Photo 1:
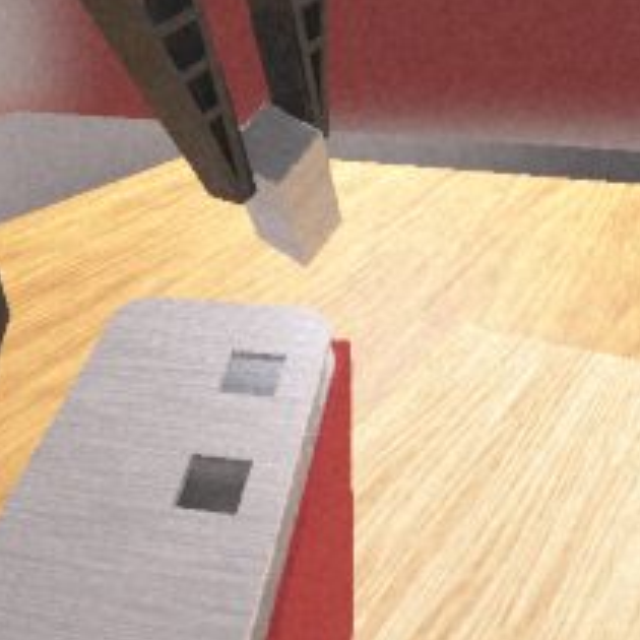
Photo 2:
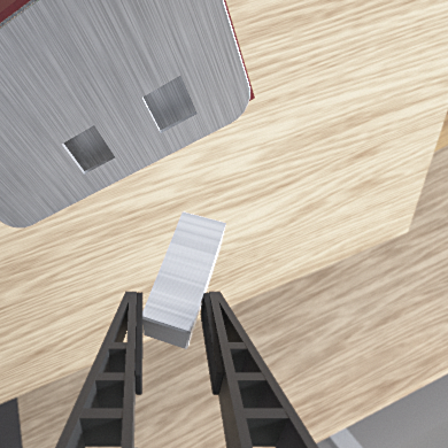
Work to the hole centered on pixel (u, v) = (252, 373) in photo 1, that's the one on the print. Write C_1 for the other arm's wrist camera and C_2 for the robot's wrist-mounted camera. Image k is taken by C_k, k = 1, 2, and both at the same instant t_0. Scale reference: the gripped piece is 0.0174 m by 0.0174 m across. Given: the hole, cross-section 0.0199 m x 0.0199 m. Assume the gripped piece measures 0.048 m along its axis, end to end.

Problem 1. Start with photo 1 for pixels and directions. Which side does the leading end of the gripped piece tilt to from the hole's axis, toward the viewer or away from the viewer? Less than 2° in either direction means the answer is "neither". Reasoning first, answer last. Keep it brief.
If it were straight, the gripped piece would be seen about 55° from end-on
It's seen about 28° from end-on
Its tail end leans 55 - 28 = 27° toward the viewer, so its leading end points away from the viewer
Answer: Away
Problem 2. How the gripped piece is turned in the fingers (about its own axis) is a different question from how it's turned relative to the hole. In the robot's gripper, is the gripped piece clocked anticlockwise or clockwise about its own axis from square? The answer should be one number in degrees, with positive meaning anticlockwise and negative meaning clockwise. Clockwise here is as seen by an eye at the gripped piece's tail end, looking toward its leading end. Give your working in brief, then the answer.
Across its leading end, its midline runs from (284, 252) to (317, 210)
Square in the fingers, that would run from (283, 251) to (317, 210)
So it's rolled about 2° anticlockwise
Answer: +2
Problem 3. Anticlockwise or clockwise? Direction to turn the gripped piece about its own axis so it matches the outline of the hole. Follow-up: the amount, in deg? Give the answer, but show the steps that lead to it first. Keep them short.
Across its leading end, its midline runs from (284, 252) to (317, 210)
Matched to the hole, that would run from (296, 256) to (304, 206)
So it's rolled about 28° clockwise
Answer: Anticlockwise, 28°
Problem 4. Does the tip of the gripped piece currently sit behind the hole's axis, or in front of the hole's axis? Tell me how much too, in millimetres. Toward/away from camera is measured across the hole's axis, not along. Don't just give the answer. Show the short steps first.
Photo 1: leading end at (300, 230), hole at (252, 373)
Photo 2: leading end at (202, 229), hole at (170, 105)
Let g be the gap along the axis, d the offset away from photo 1's camera, and s the offset to the right in photo 1
s ≈ 21.5 mm
In photo 1 it looks 37.3 mm out along the axis: 0.72 g + 0.69 d - 0.03 s = 37.3
In photo 2 it looks 0.7 mm across the axis (right is positive): 0.86 d + 0.5 s = 0.7
Solving: g = 63.9 mm, d = -11.7 mm
Answer: In front, 11.7 mm
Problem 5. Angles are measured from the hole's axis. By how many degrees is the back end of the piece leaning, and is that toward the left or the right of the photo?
7°, toward the left.
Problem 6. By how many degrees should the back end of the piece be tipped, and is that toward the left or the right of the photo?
7°, toward the right.
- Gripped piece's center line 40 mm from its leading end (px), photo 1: (277, 158)
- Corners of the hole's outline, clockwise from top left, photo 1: (232, 350), (286, 355), (273, 397), (216, 391)
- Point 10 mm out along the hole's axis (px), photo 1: (248, 352)
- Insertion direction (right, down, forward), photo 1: [0.11, 0.80, 0.59]
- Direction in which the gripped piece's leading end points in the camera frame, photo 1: [0.17, 0.43, 0.88]
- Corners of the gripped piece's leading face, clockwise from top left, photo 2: (184, 212), (224, 222), (218, 245), (182, 235)
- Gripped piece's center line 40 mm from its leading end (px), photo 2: (171, 315)
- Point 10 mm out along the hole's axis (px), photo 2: (172, 114)
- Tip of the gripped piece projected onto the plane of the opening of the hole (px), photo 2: (182, 151)
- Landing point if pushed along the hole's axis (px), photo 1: (319, 388)
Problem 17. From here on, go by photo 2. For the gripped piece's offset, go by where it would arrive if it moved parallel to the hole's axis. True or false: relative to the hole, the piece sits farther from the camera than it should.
True
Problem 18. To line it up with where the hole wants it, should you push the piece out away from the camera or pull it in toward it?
Pull in
